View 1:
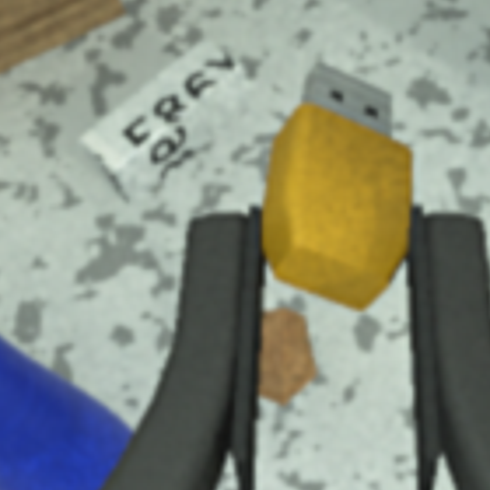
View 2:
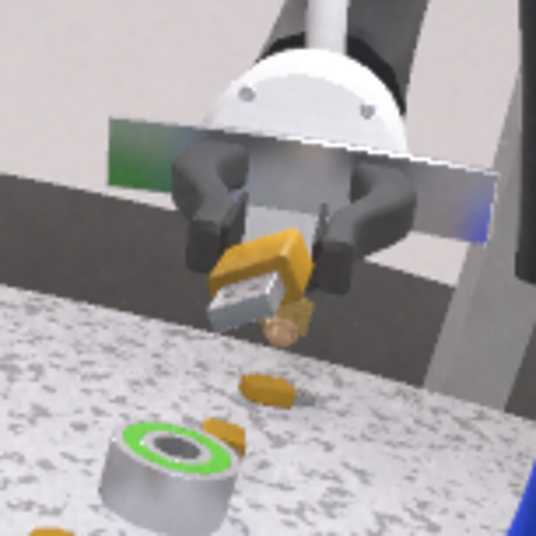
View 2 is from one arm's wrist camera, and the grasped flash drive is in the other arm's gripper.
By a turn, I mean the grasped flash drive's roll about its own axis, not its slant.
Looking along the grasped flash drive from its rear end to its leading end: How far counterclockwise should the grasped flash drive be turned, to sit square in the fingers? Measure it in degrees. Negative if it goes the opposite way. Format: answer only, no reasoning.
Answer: 28
